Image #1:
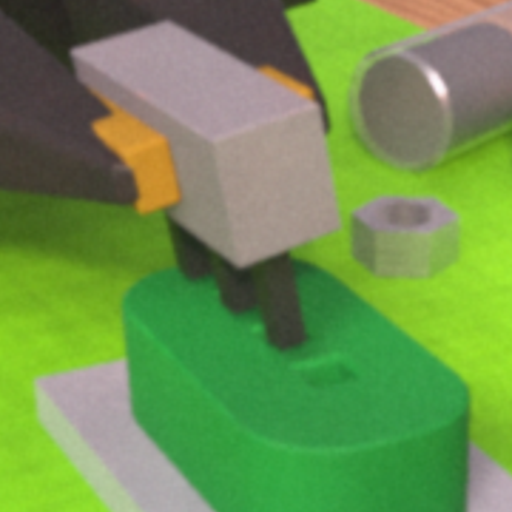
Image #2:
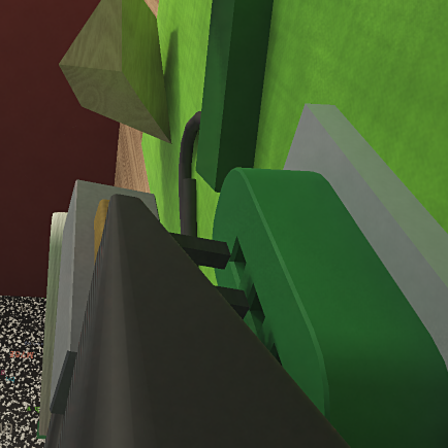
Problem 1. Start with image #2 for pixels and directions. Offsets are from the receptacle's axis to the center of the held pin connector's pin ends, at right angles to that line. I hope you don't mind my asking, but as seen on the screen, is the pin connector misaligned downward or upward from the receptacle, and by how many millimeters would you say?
Upward, 1 mm
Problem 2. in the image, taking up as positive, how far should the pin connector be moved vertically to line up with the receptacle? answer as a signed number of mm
-1 mm
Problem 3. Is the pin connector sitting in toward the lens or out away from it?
in
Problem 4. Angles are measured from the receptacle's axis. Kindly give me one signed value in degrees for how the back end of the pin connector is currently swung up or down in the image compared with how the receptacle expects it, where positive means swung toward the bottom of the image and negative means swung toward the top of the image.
-6°
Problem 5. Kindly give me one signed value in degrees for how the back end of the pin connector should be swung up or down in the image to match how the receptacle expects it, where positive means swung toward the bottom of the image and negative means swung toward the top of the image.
+6°
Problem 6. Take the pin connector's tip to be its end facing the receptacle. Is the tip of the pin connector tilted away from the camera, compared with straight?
Yes
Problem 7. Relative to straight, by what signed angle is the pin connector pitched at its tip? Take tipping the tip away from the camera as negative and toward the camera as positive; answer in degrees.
-7°
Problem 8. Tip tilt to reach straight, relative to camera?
7° toward the camera.
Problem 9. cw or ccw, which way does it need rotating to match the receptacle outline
cw
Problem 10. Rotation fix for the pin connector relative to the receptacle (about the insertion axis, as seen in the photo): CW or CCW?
CW
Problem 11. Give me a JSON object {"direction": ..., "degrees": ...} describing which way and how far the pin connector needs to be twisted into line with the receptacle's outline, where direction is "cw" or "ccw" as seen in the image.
{"direction": "cw", "degrees": 3}
